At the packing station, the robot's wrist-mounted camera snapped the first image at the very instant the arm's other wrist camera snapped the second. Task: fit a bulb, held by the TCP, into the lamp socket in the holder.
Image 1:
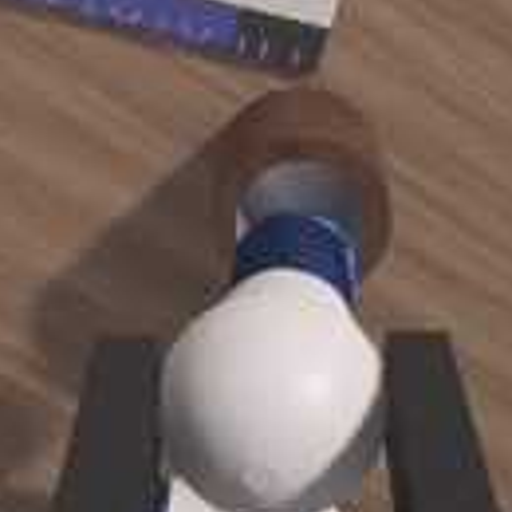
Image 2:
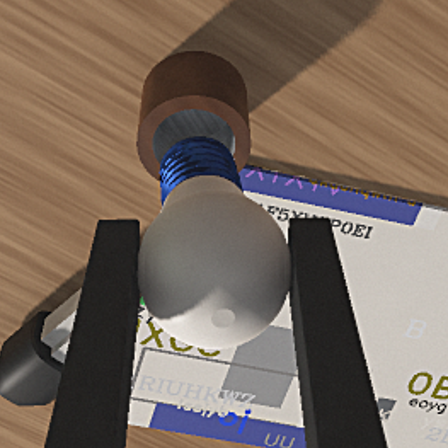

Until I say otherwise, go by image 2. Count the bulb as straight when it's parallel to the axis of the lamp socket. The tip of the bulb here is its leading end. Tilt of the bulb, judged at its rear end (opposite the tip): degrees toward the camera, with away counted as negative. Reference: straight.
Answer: 5°
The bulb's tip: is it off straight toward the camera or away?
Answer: Away, by 5°.
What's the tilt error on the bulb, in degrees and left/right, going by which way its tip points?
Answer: 5° left
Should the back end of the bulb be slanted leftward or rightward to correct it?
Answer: It should be slanted leftward.
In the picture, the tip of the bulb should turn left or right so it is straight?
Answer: right
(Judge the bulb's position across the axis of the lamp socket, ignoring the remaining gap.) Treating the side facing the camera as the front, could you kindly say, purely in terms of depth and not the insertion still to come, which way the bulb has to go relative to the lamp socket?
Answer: Toward the back
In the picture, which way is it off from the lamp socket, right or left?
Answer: right
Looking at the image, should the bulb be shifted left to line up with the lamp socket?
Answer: Yes
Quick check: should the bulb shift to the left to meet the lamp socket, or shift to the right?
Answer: It should shift to the left.
